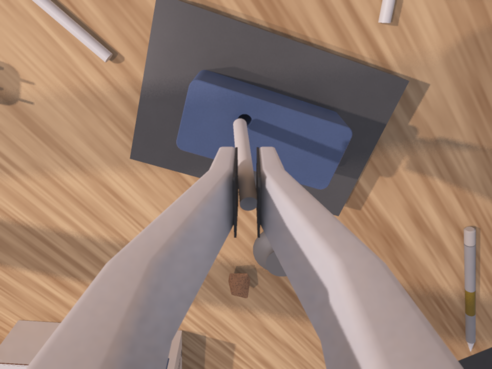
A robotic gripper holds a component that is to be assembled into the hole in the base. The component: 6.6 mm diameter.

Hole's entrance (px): x=244, y=121
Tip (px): x=239, y=124
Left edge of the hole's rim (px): x=237, y=120
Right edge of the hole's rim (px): x=252, y=121
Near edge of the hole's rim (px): x=245, y=113
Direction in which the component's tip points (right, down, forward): [-0.08, -0.62, 0.78]
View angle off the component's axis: 29 deg
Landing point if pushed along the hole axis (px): x=240, y=120
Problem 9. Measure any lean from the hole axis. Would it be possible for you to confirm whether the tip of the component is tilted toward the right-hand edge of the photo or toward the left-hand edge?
It is tilted toward the left-hand edge.
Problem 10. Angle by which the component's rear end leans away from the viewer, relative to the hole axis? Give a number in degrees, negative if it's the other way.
11
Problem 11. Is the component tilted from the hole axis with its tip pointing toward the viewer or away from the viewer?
Toward
